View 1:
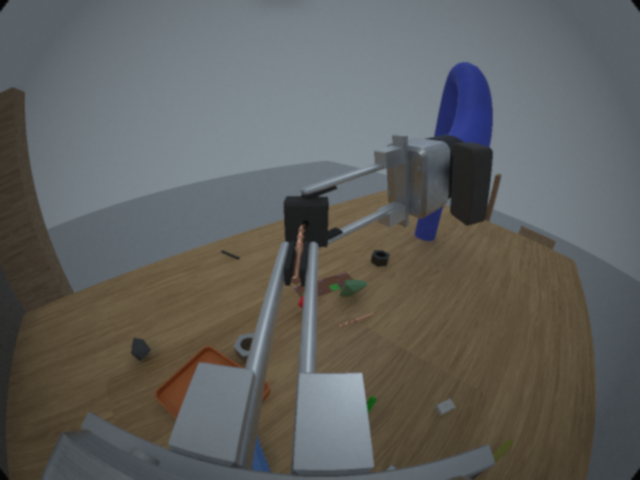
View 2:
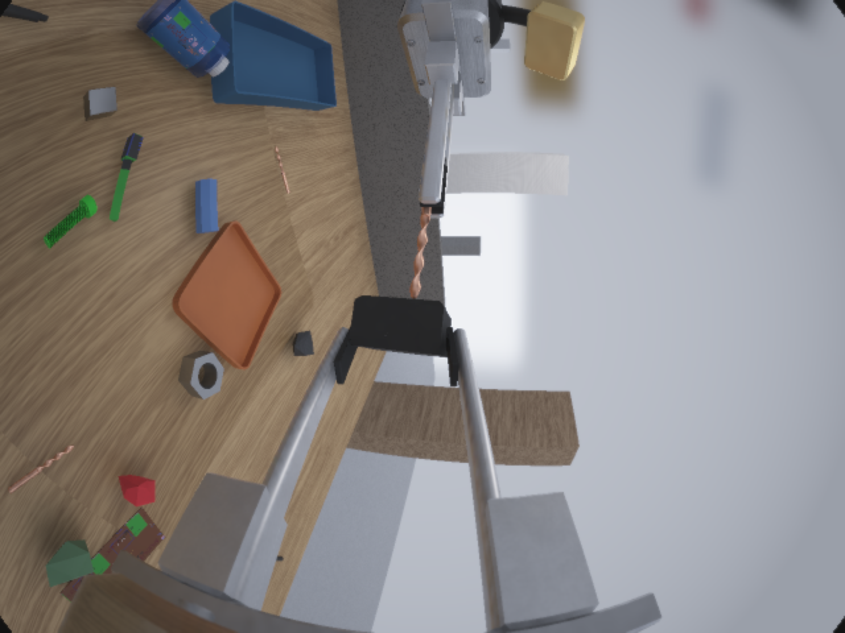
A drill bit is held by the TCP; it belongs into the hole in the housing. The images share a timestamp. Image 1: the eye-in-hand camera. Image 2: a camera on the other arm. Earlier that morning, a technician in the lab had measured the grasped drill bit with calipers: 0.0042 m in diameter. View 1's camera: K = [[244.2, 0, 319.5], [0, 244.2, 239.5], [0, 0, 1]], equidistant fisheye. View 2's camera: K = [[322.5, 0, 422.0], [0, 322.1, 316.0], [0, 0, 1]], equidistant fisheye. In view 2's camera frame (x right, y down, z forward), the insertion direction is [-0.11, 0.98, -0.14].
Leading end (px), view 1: (302, 226)
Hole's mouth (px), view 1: (305, 223)
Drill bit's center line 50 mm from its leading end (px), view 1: (298, 262)
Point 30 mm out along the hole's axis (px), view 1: (303, 242)
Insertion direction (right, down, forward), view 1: [-0.01, -0.42, 0.91]
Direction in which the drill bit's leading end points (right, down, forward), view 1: [-0.02, -0.40, 0.92]
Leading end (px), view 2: (413, 297)
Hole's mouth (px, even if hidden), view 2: (413, 305)
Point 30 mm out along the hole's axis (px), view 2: (422, 236)
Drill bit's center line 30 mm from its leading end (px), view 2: (423, 230)
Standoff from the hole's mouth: 4 mm
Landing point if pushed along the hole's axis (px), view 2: (412, 306)
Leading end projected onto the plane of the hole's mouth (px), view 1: (302, 224)
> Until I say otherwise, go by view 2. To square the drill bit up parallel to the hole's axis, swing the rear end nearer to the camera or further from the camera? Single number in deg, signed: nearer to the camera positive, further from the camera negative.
-1
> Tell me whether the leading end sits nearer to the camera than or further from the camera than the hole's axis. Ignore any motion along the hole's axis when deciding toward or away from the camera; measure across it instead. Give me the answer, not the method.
Further
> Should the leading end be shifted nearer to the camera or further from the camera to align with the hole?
Nearer
